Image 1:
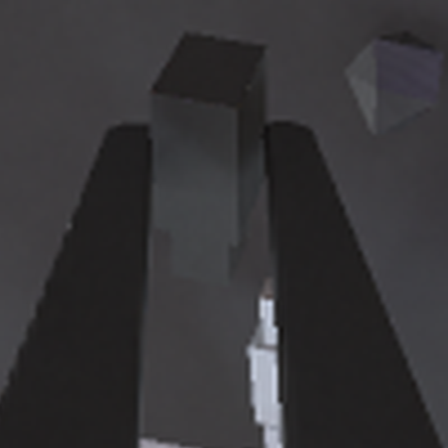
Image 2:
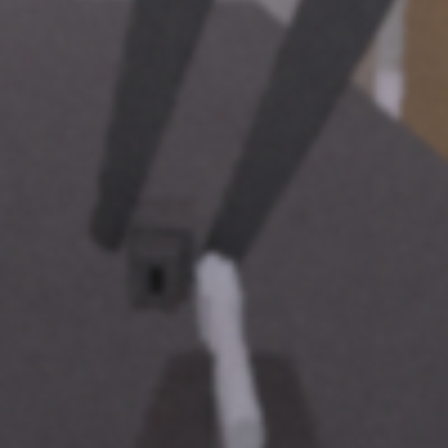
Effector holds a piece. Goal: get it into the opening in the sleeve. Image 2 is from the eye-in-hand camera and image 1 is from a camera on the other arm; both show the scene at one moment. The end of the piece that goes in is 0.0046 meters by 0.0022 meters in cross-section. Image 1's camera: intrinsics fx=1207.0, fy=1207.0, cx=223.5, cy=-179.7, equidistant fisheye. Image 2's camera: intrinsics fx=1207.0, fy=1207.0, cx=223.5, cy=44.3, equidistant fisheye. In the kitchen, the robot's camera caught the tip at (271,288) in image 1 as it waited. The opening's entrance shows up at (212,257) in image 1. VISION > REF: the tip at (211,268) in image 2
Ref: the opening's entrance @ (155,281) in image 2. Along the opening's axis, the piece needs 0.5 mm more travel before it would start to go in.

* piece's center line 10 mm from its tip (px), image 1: (274,337)
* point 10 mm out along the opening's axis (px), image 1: (213,305)
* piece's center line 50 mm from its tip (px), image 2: (232,378)
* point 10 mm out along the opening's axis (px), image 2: (150,299)
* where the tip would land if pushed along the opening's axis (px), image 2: (211,267)
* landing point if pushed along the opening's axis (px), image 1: (271,285)
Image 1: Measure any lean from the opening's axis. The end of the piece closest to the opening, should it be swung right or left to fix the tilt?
It should be swung right.
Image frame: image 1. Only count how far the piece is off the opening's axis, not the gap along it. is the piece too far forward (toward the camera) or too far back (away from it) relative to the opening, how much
too far forward, 5.3 mm
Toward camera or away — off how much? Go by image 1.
5.3 mm toward the camera.
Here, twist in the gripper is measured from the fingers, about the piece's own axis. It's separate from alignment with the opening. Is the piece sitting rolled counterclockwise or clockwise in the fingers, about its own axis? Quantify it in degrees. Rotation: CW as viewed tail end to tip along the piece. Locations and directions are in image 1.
Hard to tell from this view: probably between 10 deg clockwise and 29 deg counterclockwise. A closer look or another angle would help.
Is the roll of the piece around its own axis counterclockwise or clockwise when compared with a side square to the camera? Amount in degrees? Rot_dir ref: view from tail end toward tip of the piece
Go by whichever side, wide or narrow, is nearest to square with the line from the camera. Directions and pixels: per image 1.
Unclear from this view: somewhere between 1 deg counterclockwise and 46 deg counterclockwise. I'd look again from closer, or from another side.
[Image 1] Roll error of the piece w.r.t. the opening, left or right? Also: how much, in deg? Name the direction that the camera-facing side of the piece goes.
Hard to tell from this view: somewhere between 35 deg left and 5 deg right. I'd look again from closer, or from another side.
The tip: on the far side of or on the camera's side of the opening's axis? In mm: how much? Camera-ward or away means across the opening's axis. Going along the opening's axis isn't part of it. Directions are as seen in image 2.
camera's side, 3.9 mm
